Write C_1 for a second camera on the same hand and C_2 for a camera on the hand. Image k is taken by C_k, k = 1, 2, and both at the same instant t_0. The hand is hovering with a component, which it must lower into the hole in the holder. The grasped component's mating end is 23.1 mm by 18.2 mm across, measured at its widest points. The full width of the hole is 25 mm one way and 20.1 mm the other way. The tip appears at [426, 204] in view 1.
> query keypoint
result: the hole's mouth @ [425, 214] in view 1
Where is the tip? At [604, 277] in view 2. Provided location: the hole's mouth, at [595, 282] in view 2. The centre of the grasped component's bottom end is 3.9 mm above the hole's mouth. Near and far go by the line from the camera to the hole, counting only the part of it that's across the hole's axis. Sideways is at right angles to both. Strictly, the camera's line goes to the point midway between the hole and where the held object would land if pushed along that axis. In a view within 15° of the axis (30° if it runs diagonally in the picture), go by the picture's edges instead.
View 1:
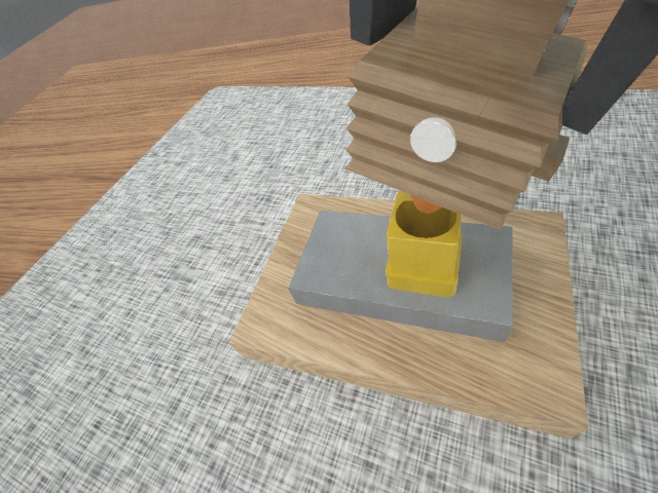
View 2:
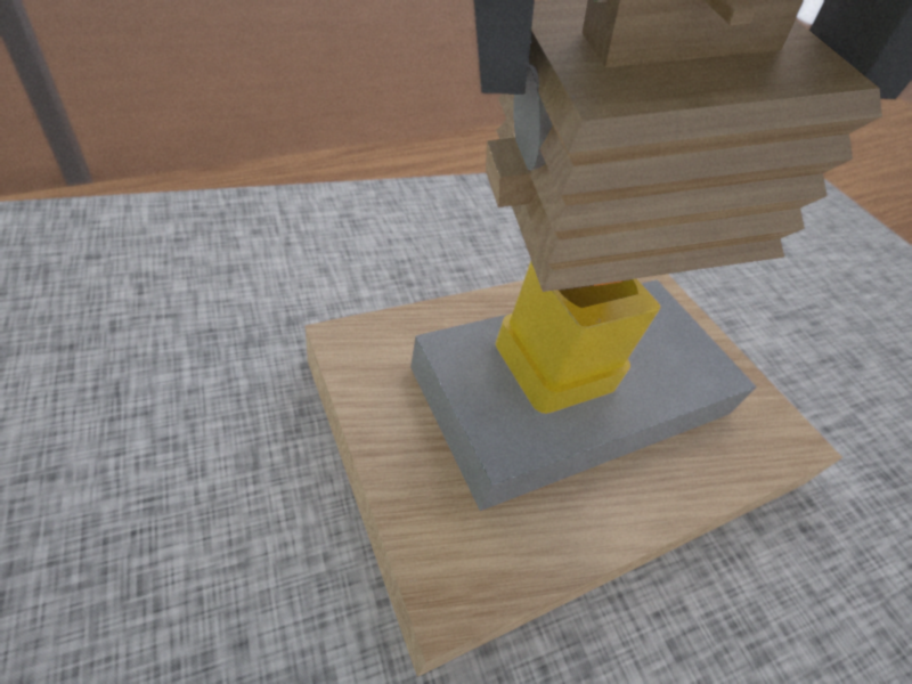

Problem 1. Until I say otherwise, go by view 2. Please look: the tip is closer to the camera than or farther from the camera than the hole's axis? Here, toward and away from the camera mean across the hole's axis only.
Closer
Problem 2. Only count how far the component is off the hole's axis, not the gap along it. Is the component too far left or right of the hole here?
right
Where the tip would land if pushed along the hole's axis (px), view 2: [599, 287]
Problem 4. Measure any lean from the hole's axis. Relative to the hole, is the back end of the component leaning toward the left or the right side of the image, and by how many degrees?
Toward the left side, 6 degrees
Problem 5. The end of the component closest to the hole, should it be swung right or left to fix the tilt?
It should be swung left.
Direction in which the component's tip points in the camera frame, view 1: [0.01, 0.59, 0.81]
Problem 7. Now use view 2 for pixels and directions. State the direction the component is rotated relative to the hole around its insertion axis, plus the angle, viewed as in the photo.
clockwise, 14°
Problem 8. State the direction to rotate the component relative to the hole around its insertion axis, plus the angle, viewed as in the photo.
counterclockwise, 14°
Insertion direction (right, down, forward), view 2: [-0.16, 0.65, 0.75]
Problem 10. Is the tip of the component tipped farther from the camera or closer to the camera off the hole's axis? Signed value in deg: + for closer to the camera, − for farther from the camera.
-9
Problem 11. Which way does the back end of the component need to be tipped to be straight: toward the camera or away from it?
The back end needs to be tipped away from the camera.
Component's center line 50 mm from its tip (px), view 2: [659, 102]
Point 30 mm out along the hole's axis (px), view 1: [427, 157]
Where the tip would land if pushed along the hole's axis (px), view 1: [426, 211]
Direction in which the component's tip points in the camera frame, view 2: [0.01, 0.59, 0.81]
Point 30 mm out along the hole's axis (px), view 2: [640, 190]
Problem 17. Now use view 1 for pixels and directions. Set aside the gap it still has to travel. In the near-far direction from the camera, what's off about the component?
It's too far from the camera.
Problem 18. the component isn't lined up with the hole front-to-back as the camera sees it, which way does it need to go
forward, toward the camera
